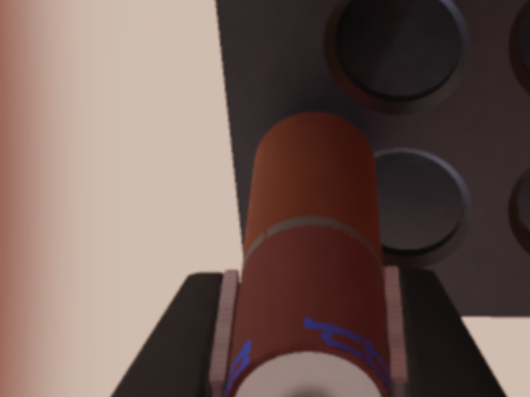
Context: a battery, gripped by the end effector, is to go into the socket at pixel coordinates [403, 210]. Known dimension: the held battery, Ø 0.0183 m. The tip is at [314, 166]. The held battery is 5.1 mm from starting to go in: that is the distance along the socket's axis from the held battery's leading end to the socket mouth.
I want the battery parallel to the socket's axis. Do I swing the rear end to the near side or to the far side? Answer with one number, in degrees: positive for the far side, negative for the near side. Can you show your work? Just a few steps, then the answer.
If it were straight, the battery would be seen about 28° from end-on
It's seen about 25° from end-on
Its rear end leans 28 - 25 = 3° to the near side, so its tip points to the far side
=> 3
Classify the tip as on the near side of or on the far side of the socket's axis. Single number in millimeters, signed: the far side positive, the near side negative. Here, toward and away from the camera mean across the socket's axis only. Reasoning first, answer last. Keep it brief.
Tip at [314, 166], socket at [403, 210]
Gap along the axis ≈ 5.1 mm
Pushed straight in, it lands at [319, 151]
Its miss has a component of 37.5 px to the near side
Scale that way ≈ 5.63 px/mm
Offset = 37.5 / 5.63 = 6.7 mm
=> -6.7
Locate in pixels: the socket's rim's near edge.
[416, 158]
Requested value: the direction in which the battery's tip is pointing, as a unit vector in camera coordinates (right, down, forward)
[-0.03, -0.46, 0.89]
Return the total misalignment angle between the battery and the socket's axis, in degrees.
8
